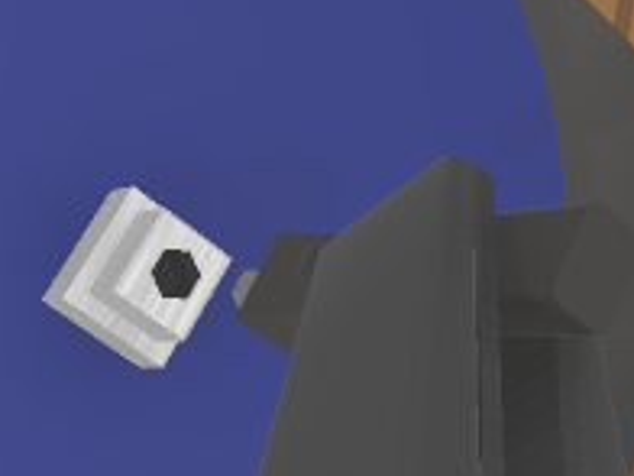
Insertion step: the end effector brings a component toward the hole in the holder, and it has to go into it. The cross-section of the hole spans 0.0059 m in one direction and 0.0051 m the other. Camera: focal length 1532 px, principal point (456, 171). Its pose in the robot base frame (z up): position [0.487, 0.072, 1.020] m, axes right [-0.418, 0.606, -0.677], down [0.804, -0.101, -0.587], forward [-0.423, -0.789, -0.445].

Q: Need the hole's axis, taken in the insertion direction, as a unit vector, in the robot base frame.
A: [0.00, -1.00, 0.00]
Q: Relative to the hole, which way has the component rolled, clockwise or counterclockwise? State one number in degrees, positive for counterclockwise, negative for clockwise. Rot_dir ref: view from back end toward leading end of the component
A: 2
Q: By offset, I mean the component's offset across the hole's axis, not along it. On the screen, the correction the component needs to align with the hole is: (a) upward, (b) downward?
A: (a) upward
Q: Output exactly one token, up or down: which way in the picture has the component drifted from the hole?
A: down
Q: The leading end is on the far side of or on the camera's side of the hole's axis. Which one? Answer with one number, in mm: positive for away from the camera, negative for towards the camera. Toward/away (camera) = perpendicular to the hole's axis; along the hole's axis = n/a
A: 1.4
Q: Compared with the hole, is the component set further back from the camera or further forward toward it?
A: Further back
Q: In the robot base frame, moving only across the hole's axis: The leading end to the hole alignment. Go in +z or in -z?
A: +z
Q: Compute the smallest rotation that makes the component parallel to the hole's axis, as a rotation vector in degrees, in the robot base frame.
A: [0, 0, 0]
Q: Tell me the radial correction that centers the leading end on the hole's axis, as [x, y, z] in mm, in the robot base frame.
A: [-1.2, 0.0, 2.8]
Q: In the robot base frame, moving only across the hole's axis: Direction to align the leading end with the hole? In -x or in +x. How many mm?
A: 1.2 mm -x
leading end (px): (253, 294)
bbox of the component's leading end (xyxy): [232, 271, 274, 316]
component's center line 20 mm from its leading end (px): (367, 285)
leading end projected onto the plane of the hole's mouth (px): (190, 298)
